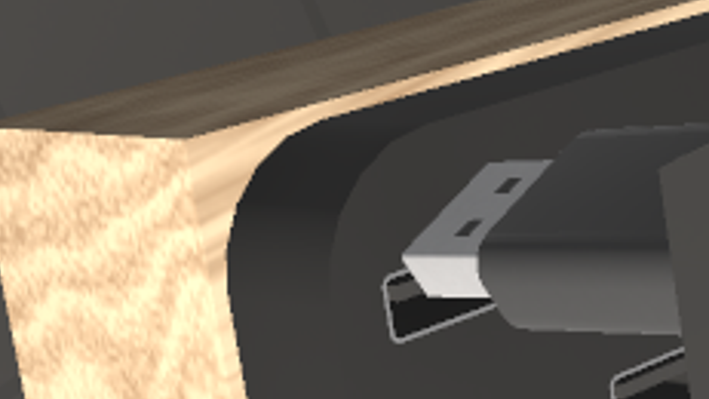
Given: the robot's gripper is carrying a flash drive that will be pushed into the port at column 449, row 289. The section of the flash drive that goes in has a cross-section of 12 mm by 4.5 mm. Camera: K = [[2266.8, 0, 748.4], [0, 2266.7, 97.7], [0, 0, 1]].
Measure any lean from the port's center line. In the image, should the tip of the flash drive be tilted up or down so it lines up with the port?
up

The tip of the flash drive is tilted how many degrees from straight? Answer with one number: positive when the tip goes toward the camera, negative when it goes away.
-2°

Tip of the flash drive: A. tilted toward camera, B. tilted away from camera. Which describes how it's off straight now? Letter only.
B

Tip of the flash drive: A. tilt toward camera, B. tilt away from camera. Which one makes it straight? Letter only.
A

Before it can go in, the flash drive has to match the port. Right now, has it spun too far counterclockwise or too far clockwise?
counterclockwise

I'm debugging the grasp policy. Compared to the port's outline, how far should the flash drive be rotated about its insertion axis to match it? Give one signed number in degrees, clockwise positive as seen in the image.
25°

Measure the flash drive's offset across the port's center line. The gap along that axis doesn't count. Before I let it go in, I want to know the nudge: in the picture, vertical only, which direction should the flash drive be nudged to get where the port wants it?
Down

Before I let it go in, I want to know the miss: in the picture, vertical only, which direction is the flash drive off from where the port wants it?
Up

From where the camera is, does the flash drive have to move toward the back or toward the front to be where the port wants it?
back

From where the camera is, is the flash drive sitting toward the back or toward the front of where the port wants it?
front
